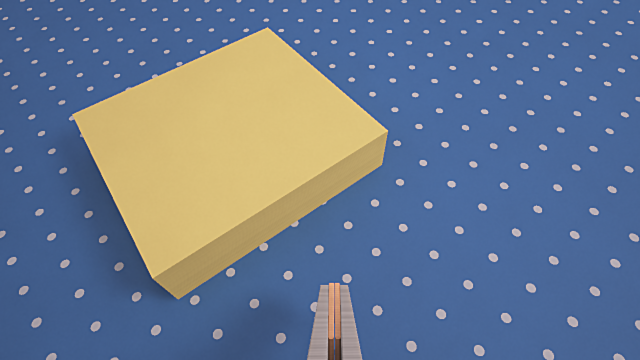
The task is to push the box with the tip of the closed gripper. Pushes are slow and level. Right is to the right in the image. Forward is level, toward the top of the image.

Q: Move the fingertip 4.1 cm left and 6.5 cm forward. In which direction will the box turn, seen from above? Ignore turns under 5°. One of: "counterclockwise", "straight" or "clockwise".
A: straight

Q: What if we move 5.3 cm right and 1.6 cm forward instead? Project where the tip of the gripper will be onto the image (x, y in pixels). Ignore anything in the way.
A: (478, 251)

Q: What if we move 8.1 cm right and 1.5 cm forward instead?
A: (560, 252)

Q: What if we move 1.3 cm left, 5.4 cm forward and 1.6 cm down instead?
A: (303, 190)
